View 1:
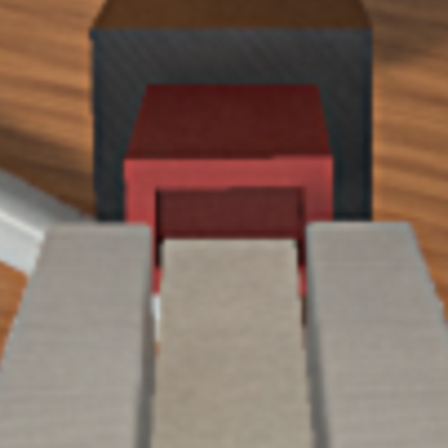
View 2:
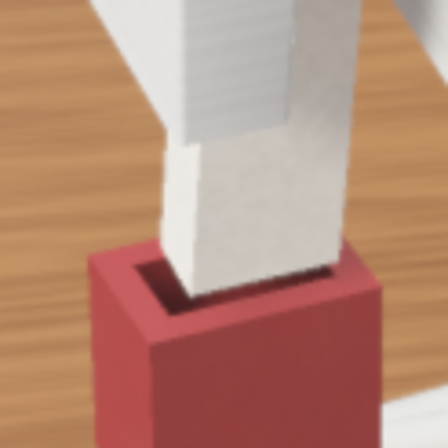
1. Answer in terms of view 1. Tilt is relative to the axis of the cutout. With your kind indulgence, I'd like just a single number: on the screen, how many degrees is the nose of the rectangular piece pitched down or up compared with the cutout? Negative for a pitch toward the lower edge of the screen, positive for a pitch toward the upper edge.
+9°

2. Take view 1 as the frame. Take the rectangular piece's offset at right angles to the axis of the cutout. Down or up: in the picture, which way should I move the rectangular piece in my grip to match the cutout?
up

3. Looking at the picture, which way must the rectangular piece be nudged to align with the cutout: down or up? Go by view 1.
Up

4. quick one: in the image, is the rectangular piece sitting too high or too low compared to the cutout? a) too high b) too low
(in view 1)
b
